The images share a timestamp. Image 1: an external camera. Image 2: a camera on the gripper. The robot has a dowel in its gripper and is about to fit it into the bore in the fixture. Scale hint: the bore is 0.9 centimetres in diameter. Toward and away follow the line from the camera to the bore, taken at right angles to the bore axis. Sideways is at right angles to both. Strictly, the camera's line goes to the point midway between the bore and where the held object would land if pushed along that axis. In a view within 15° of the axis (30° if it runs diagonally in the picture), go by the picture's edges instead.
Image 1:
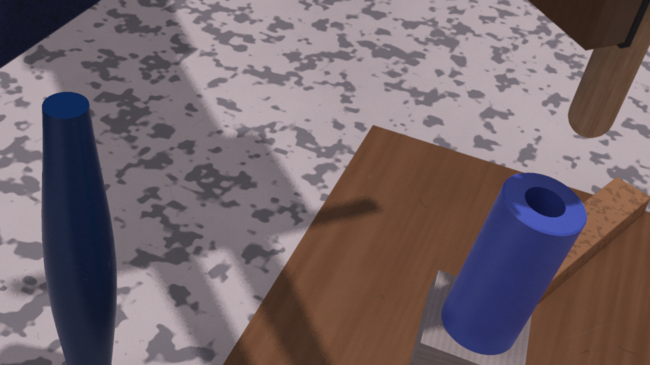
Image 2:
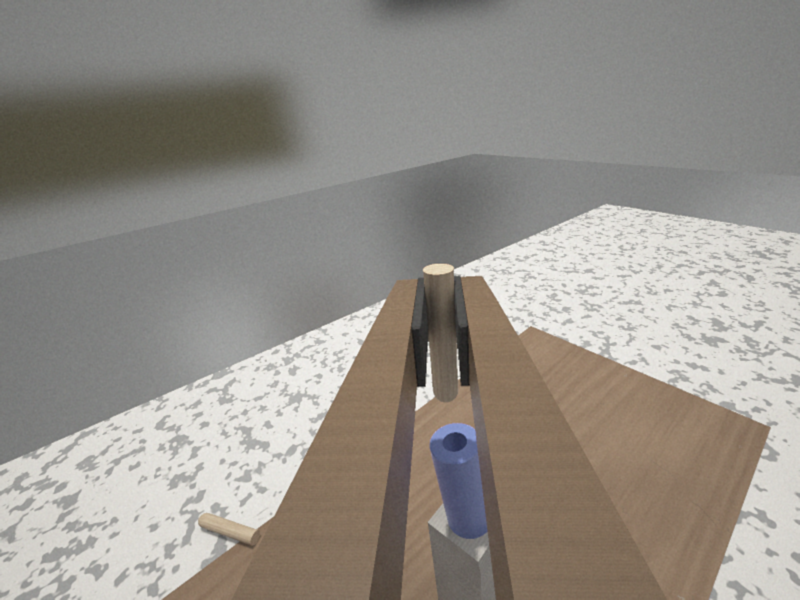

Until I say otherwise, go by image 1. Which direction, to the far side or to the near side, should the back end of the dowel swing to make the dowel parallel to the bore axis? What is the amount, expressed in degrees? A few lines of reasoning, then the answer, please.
Tip at (584, 131)
10 mm back along its center line: (601, 92)
If it were straight, that would be at (606, 91)
The difference has a component of 2.4 px to the near side
At about 2.7 px/mm, that's 2.4 / 2.7 = 0.9 mm
Its back end leans asin(0.9 / 10) = 5° that way, so its tip points to the far side
Answer: far side, 5 degrees
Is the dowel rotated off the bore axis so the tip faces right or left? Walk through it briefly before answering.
Tip at (584, 131)
10 mm back along its center line: (601, 92)
If it were straight, that would be at (606, 91)
The difference has a component of 3.8 px left
At about 5.47 px/mm, that's 3.8 / 5.47 = 0.7 mm
Its back end leans asin(0.7 / 10) = 4° that way, so its tip points right
Answer: right
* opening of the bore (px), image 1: (545, 201)
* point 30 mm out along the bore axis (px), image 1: (607, 88)
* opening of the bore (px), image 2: (454, 441)
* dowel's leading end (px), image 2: (446, 399)
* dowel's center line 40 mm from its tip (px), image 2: (439, 291)
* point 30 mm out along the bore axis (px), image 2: (440, 373)
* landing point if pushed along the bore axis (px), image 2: (454, 441)
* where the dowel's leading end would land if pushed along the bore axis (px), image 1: (545, 202)
